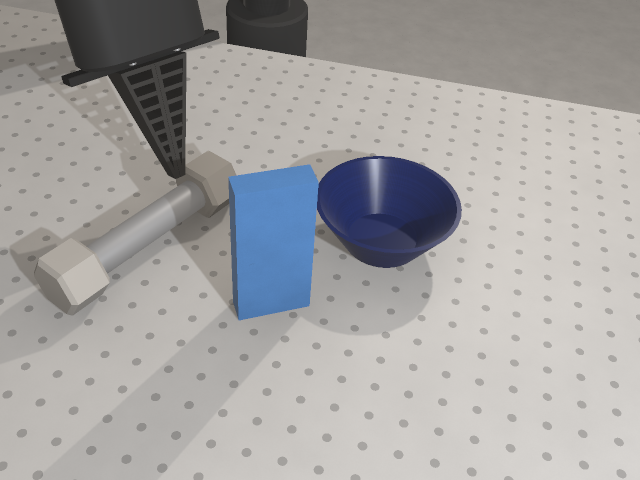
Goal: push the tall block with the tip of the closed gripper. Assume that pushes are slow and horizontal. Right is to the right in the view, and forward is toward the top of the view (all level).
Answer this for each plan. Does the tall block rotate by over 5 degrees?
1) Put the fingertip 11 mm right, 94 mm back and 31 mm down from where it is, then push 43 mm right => No.
